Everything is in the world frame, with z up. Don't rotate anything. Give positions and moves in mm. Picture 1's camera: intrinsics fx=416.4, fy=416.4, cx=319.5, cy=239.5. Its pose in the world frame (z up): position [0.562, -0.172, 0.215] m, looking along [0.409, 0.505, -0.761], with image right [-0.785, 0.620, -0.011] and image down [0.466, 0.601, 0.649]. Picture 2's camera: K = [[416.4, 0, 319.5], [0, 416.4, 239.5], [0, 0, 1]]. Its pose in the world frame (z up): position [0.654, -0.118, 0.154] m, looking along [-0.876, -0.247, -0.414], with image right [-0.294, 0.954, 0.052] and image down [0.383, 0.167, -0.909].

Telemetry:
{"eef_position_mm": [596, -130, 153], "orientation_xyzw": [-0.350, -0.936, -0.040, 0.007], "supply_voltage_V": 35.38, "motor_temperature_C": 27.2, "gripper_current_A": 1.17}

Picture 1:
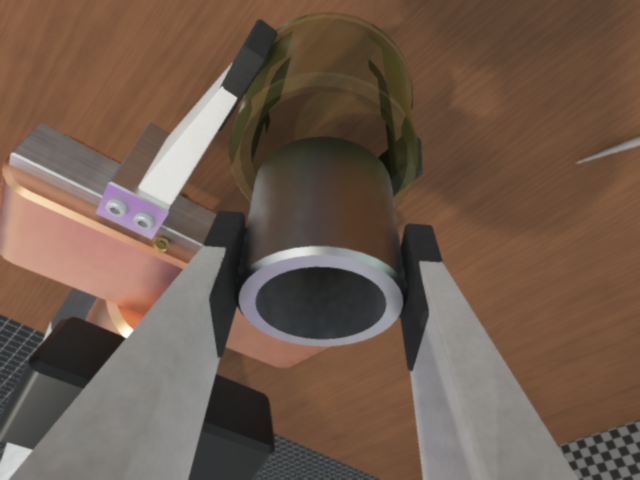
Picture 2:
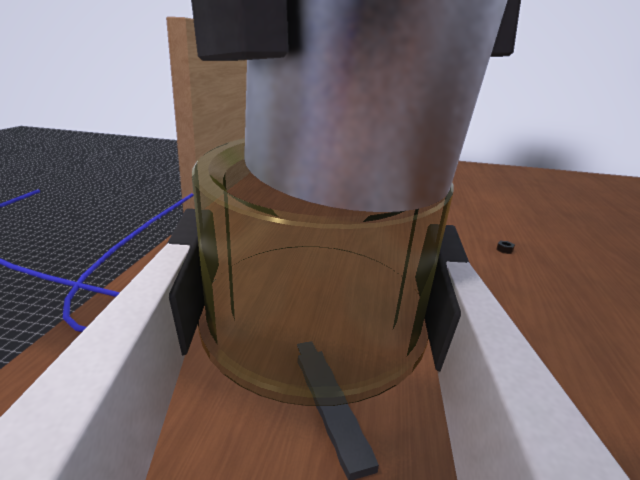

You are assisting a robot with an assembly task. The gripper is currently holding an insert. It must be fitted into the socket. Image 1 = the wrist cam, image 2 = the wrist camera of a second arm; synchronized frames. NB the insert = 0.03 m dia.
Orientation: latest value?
[-0.350, -0.936, -0.040, 0.007]
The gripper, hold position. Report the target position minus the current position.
[0, 0, 0]
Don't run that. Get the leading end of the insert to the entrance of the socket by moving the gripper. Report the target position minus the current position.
[-4, -5, -2]
